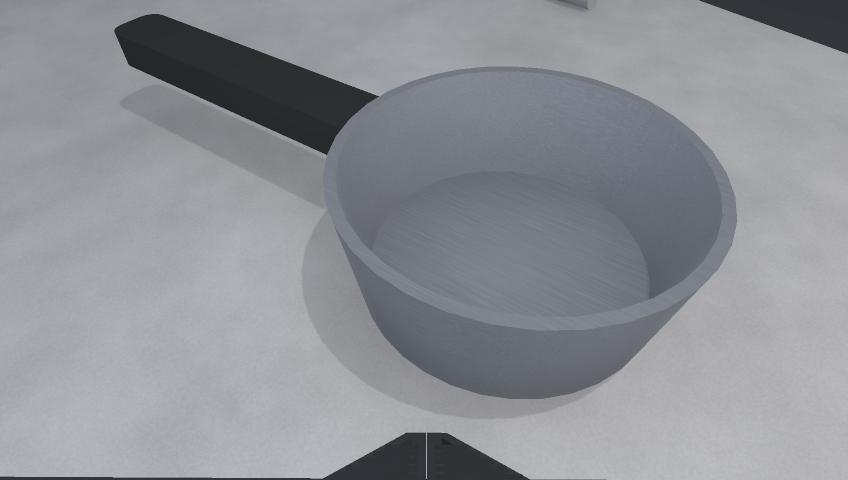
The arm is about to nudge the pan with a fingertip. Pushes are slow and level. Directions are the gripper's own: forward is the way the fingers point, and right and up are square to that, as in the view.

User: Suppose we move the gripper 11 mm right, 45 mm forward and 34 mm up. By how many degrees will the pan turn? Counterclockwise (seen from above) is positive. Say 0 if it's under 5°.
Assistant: 0
